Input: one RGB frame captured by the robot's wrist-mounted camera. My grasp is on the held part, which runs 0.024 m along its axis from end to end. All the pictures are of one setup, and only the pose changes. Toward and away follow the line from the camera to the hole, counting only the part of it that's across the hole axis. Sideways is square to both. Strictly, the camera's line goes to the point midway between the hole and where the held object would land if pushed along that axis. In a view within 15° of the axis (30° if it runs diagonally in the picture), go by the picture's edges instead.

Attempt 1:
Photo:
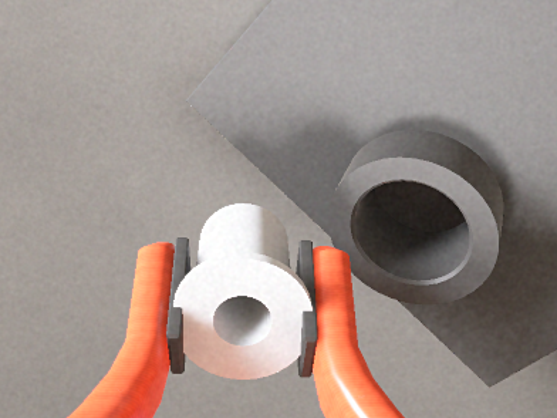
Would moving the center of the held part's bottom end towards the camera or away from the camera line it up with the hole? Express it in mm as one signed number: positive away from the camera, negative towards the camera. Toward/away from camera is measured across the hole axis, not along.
-17

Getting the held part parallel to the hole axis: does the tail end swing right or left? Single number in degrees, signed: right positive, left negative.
-18
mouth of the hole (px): (409, 233)
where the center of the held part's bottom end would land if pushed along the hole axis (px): (250, 234)
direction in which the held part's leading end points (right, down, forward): [0.02, -0.31, 0.95]
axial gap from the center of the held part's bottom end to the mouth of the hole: 3 mm

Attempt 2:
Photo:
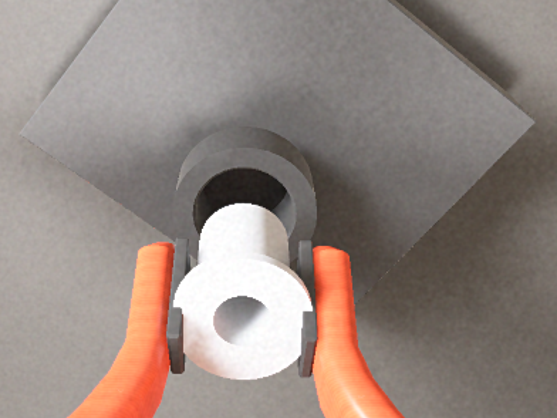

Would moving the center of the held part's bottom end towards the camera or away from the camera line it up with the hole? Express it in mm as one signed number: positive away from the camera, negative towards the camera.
0

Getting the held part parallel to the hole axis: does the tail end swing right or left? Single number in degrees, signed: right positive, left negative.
0
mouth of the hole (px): (244, 214)
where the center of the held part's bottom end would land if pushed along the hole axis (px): (244, 214)
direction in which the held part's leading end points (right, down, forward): [0.02, -0.31, 0.95]
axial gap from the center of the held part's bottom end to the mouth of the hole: 11 mm

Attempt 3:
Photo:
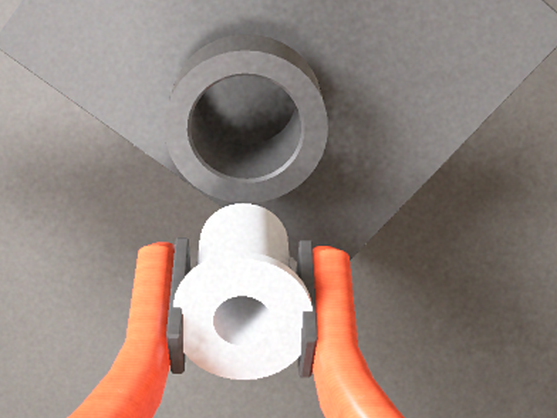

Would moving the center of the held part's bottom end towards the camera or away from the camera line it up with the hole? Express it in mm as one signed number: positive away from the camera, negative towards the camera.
-23

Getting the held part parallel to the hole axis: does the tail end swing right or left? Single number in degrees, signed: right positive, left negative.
0
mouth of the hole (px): (245, 129)
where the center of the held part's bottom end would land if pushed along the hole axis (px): (244, 242)
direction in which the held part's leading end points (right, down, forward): [0.02, -0.31, 0.95]
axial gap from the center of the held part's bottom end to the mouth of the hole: 0 mm

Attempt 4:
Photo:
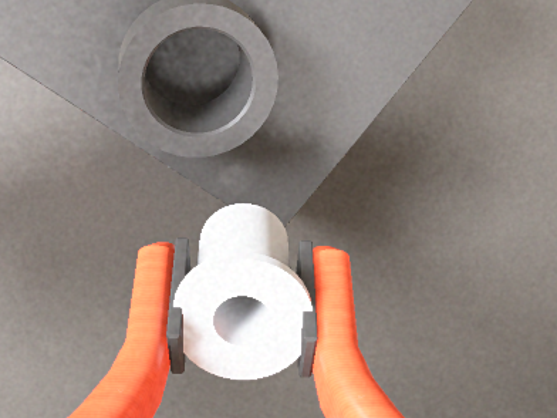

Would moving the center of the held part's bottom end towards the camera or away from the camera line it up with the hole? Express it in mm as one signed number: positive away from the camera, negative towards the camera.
-31

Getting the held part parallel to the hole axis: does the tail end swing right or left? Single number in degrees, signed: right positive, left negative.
+9
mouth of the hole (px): (199, 82)
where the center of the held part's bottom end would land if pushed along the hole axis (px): (239, 227)
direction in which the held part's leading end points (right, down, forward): [0.02, -0.31, 0.95]
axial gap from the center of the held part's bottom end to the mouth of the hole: 6 mm

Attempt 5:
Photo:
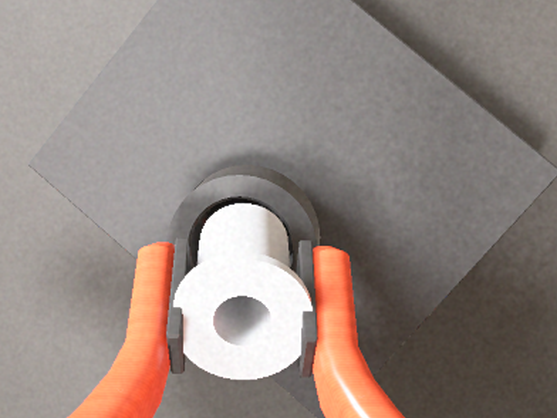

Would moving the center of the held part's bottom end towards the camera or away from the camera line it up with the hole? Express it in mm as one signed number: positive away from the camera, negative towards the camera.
+2

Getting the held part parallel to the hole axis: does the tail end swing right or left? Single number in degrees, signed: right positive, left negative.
-13
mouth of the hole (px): (240, 250)
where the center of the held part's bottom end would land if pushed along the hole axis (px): (245, 239)
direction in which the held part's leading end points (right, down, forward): [0.02, -0.31, 0.95]
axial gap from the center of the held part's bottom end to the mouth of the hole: 2 mm

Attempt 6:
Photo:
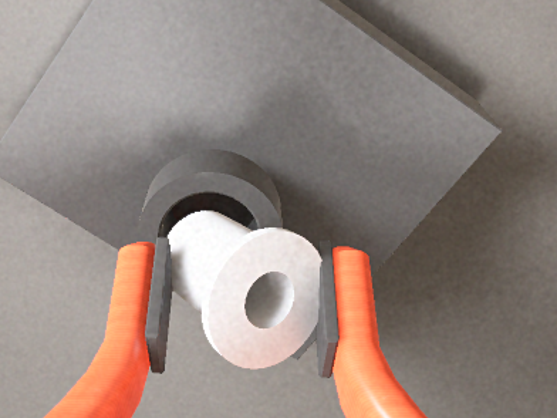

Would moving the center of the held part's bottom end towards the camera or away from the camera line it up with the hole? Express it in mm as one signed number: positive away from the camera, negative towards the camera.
+3

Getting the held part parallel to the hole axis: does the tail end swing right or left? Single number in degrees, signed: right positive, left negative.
-30
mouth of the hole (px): (210, 238)
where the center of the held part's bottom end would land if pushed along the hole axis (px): (204, 226)
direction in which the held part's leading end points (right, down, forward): [-0.50, -0.11, 0.86]
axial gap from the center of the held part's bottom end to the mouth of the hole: 11 mm

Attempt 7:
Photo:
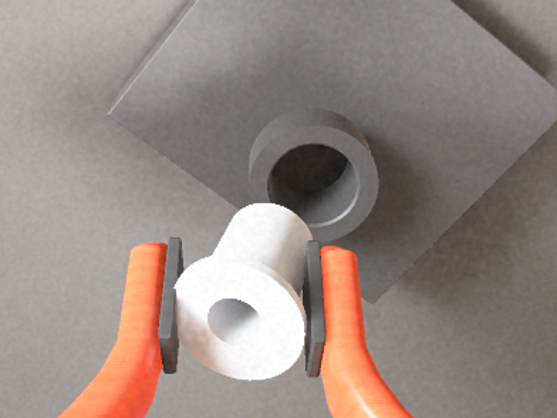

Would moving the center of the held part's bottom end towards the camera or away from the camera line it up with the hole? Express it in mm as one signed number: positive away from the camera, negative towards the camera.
+4

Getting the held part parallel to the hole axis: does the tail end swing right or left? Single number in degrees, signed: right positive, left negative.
+15
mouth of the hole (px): (313, 186)
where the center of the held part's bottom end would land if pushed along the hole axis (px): (267, 175)
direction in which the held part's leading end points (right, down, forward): [0.27, -0.34, 0.90]
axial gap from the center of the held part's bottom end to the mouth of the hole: 29 mm

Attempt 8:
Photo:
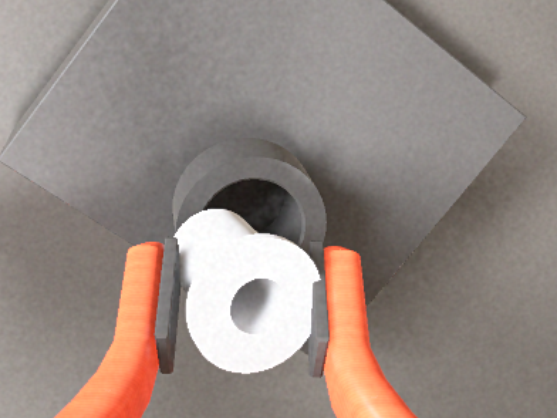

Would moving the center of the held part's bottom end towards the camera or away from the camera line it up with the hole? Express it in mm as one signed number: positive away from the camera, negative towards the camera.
0

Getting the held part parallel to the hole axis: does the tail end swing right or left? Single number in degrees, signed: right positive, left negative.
-13
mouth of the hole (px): (252, 229)
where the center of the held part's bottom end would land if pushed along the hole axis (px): (210, 243)
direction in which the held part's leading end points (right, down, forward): [-0.34, -0.15, 0.93]
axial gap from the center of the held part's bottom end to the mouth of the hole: 3 mm
